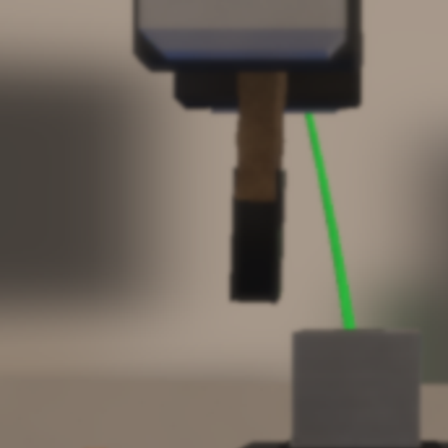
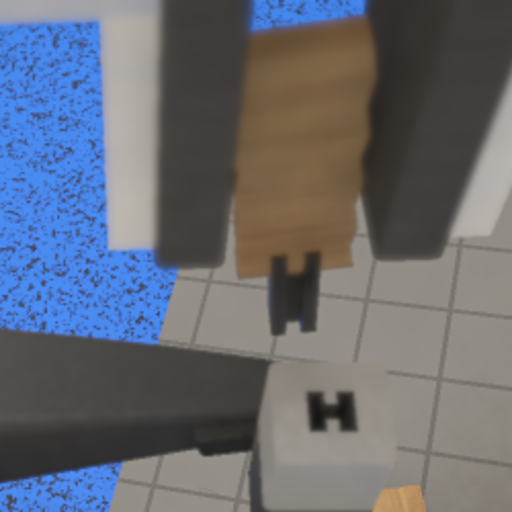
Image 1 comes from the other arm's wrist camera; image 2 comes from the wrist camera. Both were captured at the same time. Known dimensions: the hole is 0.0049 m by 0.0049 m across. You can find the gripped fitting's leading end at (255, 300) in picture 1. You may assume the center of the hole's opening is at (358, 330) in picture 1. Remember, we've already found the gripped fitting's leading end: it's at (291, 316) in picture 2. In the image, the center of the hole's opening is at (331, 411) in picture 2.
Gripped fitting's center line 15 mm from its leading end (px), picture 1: (261, 148)
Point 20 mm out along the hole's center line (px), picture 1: (359, 137)
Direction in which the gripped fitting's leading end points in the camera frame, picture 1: [-0.05, 1.00, 0.07]
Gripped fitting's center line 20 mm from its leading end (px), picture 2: (295, 188)
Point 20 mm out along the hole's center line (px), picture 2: (370, 290)
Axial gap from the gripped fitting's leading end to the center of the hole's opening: 3.2 mm
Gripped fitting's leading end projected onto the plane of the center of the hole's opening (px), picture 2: (287, 334)
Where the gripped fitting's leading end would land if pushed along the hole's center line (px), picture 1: (255, 332)
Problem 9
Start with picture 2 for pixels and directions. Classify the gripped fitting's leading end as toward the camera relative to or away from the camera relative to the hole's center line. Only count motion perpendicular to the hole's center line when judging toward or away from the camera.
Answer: Away
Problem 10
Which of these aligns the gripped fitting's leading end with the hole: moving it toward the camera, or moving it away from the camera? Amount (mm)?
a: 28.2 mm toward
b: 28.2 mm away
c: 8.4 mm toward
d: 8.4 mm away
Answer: c
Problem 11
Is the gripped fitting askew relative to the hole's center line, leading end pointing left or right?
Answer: Right
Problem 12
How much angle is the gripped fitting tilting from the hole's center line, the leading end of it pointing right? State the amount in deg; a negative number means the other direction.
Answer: +5.7
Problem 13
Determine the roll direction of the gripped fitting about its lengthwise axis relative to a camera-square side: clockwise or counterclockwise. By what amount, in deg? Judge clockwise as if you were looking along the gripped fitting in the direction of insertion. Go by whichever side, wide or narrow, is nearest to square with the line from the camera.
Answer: Counterclockwise, 7.7°
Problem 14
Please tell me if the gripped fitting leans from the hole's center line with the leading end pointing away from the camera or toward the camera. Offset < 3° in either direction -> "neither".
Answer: Away
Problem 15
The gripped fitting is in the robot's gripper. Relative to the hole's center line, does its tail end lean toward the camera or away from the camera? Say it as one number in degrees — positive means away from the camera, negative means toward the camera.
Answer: -4.5
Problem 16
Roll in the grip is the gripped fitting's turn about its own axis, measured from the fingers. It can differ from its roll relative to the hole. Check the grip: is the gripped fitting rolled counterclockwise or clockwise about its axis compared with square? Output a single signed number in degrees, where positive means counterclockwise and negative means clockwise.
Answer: +0.1
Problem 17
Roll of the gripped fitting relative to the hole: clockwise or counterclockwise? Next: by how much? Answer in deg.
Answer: Counterclockwise, 2.7°
